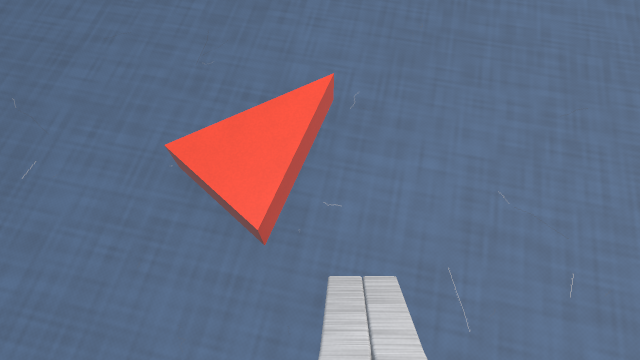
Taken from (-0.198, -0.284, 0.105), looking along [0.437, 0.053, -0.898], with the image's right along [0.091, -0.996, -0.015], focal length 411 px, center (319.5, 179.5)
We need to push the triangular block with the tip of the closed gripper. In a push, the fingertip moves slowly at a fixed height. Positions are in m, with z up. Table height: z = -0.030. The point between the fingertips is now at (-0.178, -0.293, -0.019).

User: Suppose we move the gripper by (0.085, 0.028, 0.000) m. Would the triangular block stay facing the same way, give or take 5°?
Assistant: No

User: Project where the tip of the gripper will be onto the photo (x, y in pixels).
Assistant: (297, 74)

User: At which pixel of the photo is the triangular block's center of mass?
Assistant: (257, 156)

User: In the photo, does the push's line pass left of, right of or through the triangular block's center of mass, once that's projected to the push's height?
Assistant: Right of it
